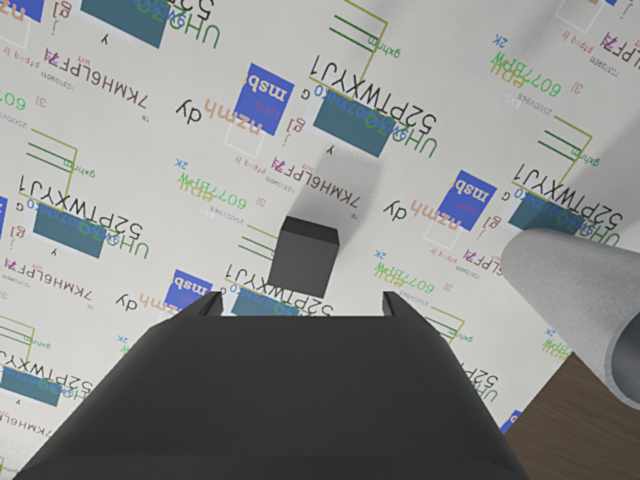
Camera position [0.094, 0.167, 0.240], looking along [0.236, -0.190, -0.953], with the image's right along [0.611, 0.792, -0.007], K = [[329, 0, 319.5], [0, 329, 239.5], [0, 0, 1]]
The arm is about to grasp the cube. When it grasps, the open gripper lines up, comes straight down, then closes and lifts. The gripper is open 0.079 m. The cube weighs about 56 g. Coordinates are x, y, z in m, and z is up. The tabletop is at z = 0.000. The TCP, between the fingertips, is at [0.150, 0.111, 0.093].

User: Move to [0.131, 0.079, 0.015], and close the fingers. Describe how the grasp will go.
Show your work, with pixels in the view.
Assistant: Open fingertips: [204, 255] and [312, 255]
Their height above the table: 0.015 m
Way in: a finger hits the cube at [313, 261].
Answer: A finger hits the cube on the way in.

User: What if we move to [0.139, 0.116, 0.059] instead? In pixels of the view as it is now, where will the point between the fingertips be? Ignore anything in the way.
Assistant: [301, 254]

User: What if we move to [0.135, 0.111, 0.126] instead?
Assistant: [274, 313]

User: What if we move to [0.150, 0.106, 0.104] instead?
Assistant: [292, 317]

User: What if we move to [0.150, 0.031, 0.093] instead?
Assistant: [186, 381]
